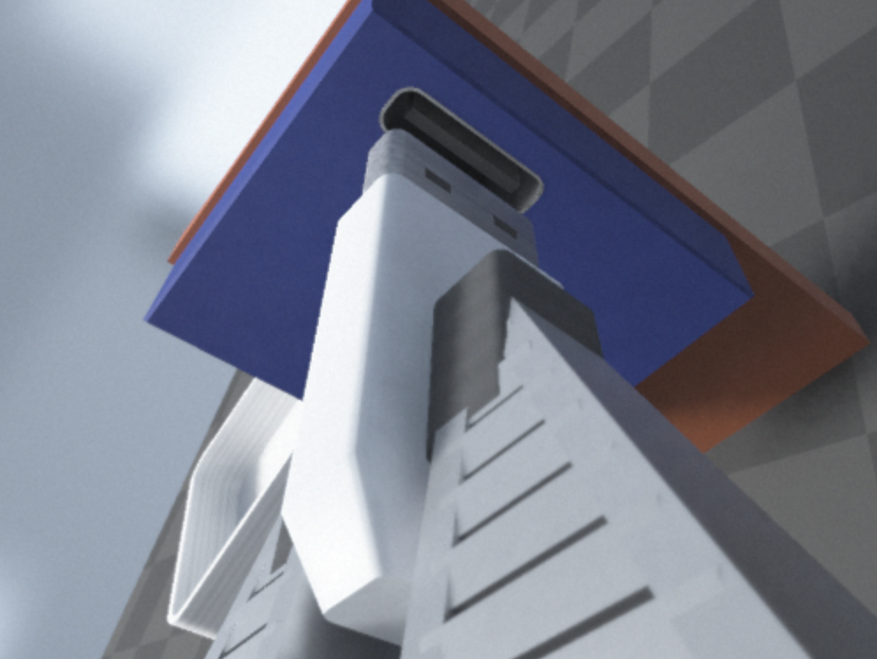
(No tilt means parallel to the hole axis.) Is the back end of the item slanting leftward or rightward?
It slants rightward.

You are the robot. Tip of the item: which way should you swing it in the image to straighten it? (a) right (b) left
a

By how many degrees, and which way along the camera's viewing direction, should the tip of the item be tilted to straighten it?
3° away from the camera

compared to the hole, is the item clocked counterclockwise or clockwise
clockwise

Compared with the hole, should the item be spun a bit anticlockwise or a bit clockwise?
anticlockwise

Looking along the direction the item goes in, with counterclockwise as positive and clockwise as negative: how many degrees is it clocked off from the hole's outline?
-2°

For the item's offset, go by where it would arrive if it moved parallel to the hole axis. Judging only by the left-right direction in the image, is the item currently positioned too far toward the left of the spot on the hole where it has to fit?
Yes

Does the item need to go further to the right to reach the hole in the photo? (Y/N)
Y

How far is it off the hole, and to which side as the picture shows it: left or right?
1.0 mm to the left
